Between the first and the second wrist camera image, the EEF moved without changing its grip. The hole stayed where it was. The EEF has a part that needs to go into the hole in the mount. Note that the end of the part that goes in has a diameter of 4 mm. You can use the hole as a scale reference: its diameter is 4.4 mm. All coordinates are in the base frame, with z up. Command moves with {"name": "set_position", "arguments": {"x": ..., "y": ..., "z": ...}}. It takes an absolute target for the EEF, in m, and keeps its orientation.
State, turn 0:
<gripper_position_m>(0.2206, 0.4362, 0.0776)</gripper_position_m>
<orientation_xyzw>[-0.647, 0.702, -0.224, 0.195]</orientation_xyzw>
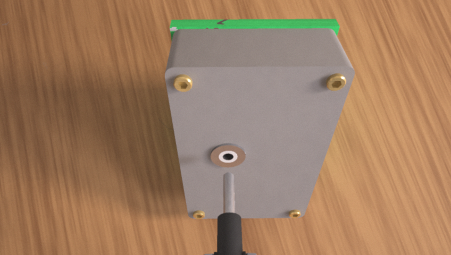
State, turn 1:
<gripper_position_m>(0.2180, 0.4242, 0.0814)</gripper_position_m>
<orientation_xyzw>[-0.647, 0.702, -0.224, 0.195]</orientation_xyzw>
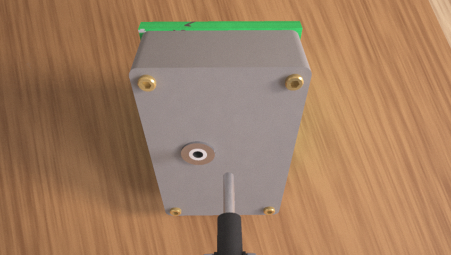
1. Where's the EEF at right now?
(0.2180, 0.4242, 0.0814)
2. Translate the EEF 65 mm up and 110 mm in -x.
{"name": "set_position", "arguments": {"x": 0.1080, "y": 0.4242, "z": 0.1464}}
